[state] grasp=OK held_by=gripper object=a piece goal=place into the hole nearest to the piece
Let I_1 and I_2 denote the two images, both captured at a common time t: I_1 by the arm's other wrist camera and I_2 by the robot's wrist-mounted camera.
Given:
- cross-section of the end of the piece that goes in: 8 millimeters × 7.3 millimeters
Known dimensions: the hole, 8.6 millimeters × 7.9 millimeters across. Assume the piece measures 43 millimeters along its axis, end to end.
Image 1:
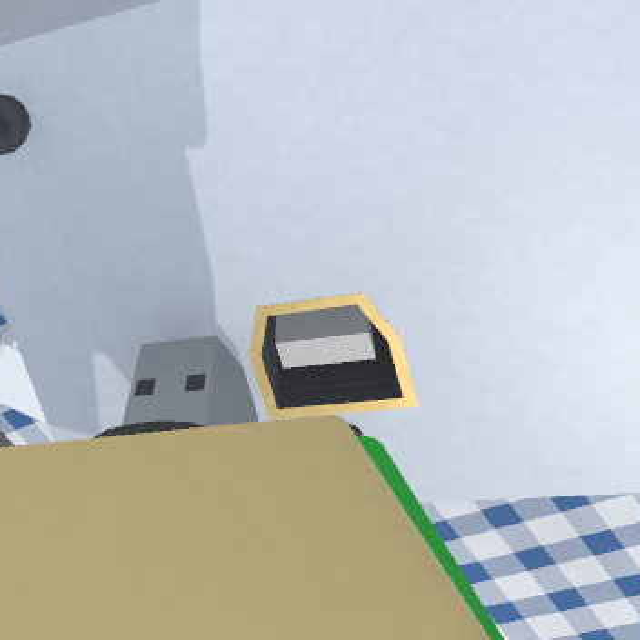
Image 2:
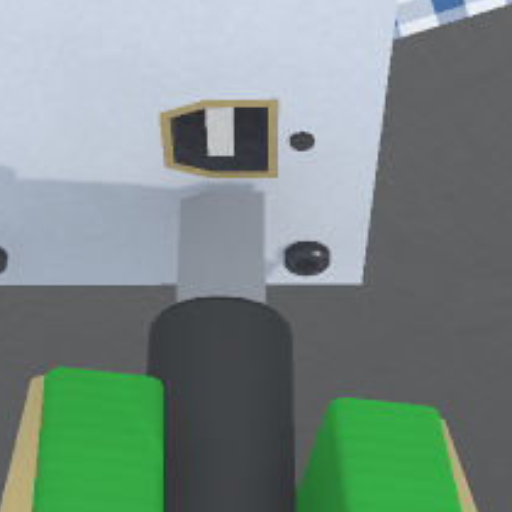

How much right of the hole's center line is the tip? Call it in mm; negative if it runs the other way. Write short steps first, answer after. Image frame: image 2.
Tip at (222, 215), hole at (219, 140)
Gap along the axis ≈ 1.0 mm
Pushed straight in, it lands at (222, 207)
Its miss has a component of 4.0 px right
Scale that way ≈ 11.64 px/mm
Offset = 4.0 / 11.64 = 0.3 mm
Answer: +0.3

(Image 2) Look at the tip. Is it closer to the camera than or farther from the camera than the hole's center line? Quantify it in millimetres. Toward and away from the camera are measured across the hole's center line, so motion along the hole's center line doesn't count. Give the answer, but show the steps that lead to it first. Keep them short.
Image 2: tip at (222, 215), hole at (219, 140)
Image 1: tip at (191, 379), hole at (325, 357)
Let g be the gap along the axis, d the offset away from image 2's camera, and s the offset to the right in image 2
s ≈ 0.3 mm
In image 2 it looks 6.7 mm out along the axis: 0.79 g + 0.62 d = 6.7
In image 1 it looks -9.4 mm across the axis (right is positive): -0.99 d + 0.14 s = -9.4
Solving: g = 1.0 mm, d = 9.5 mm
Answer: Farther, 9.5 mm

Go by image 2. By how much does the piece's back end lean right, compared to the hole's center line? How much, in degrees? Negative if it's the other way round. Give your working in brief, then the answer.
Tip at (222, 215)
20 mm back along its center line: (219, 421)
If it were straight, that would be at (219, 421)
The difference has a component of 0.0 px left
At about 12.51 px/mm, that's 0.0 / 12.51 = 0.0 mm
Its back end leans asin(0.0 / 20) = 0° that way
Answer: 0

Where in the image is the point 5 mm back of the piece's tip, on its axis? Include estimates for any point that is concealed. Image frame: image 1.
(185, 422)

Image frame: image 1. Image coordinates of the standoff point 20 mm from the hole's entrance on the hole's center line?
(339, 580)

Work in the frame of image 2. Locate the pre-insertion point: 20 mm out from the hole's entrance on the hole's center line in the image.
(216, 353)

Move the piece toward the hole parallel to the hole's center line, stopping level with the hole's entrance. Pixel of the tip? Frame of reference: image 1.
(193, 371)
